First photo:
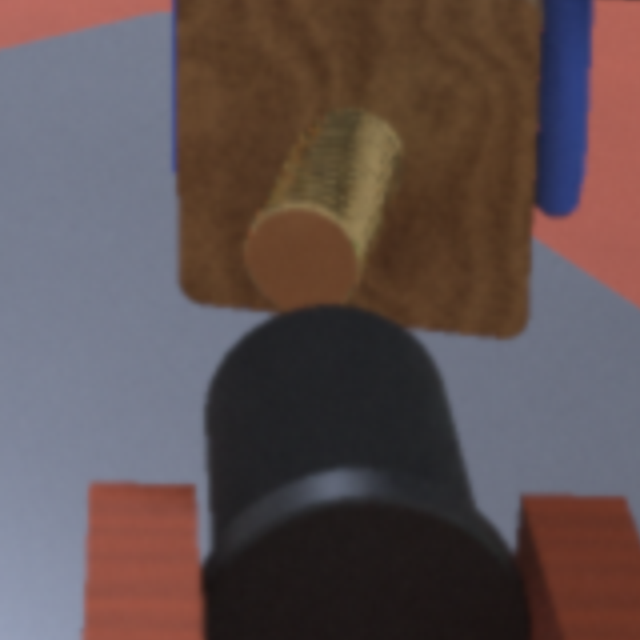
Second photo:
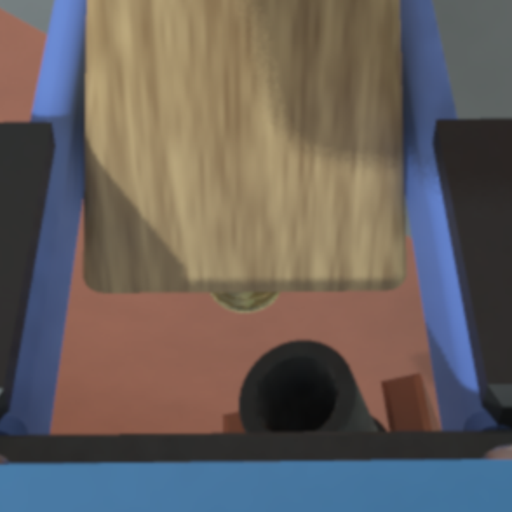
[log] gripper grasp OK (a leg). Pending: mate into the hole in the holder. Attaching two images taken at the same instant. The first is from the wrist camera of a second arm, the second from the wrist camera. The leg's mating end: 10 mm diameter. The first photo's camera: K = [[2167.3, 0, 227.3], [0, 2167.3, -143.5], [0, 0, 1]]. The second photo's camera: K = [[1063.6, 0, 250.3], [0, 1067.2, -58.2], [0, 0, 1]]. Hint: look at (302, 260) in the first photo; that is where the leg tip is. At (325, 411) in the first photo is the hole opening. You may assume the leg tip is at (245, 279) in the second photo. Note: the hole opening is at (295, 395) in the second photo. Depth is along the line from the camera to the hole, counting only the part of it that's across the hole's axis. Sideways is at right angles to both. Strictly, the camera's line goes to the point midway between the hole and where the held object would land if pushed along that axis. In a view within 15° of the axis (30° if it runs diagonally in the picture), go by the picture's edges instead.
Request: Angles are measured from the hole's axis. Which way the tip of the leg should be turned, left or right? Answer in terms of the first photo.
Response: It should be turned to the right.
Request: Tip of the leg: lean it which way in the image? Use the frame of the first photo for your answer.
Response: Right
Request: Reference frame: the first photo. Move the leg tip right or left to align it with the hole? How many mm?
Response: 0.0 mm
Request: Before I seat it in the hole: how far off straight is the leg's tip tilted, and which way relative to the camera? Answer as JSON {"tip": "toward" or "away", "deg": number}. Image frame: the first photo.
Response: {"tip": "toward", "deg": 3}
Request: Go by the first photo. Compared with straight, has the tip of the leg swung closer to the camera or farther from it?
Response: closer
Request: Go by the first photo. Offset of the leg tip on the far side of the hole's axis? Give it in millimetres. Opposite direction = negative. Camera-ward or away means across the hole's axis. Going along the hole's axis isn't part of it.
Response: 1.7
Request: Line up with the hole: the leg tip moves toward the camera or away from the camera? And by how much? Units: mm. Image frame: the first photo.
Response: 1.7 mm toward
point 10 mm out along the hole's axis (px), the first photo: (314, 339)
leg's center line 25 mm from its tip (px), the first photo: (359, 143)
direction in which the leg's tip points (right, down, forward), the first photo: [-0.24, 0.25, -0.94]
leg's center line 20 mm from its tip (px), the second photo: (244, 173)
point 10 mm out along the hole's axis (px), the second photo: (276, 357)
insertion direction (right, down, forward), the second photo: [0.28, 0.74, 0.61]
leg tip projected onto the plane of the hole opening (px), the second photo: (297, 383)
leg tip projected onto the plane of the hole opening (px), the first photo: (329, 432)
